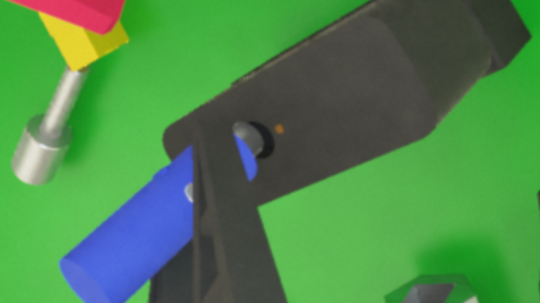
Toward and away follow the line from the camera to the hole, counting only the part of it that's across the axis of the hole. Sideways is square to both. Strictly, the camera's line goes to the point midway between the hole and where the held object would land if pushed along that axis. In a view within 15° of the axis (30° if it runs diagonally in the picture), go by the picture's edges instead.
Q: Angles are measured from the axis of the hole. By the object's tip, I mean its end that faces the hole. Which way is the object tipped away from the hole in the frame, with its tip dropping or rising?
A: rising

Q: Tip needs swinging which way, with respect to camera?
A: Away from the camera.

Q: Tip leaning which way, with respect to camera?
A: Toward the camera.

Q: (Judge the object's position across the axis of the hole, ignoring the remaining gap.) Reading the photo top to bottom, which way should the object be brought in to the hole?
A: Toward the bottom

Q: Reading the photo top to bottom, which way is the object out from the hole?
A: Toward the top

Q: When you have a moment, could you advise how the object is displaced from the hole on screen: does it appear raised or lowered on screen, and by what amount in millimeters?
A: Raised, 2 mm
